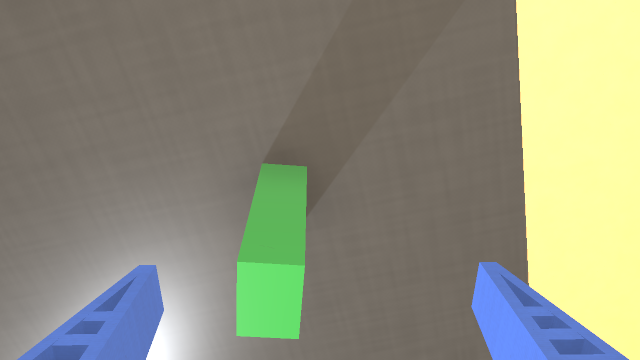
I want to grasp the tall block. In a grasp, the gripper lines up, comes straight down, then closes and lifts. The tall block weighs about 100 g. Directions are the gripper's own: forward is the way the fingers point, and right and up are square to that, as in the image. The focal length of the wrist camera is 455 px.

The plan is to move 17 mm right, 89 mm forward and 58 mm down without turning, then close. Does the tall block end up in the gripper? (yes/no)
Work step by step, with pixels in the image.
Open fingertips: [269, 267] and [431, 266]
Their height above the table: 77 mm
Way in: a finger hits the tall block at [253, 290].
Answer: no

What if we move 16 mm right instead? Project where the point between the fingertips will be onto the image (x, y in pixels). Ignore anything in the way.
[382, 285]

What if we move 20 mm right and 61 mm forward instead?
[369, 181]

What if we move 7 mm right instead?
[346, 286]
